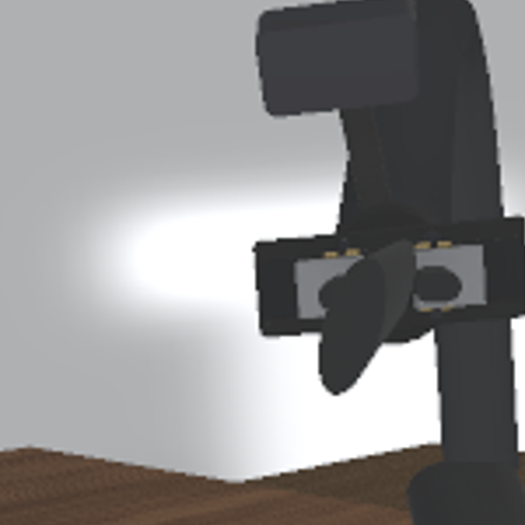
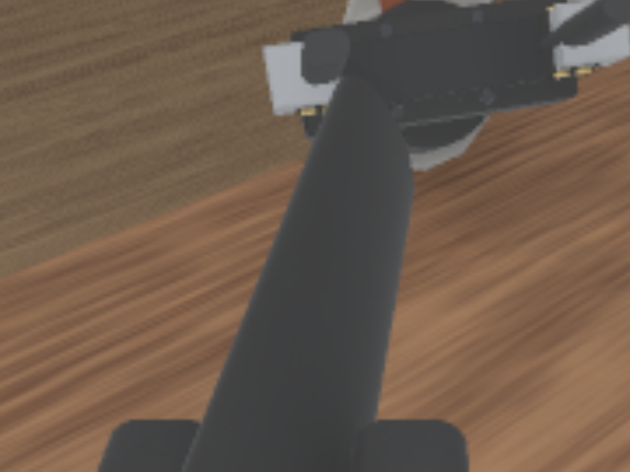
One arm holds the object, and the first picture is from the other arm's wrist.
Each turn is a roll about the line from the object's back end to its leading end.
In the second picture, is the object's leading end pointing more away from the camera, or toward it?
Away

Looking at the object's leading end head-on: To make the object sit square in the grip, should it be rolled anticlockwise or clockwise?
Anticlockwise

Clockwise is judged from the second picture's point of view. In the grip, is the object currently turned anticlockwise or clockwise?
Anticlockwise

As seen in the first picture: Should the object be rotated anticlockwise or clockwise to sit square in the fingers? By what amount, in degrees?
Anticlockwise, 20°

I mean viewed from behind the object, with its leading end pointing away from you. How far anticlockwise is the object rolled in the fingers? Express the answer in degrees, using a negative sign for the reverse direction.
20
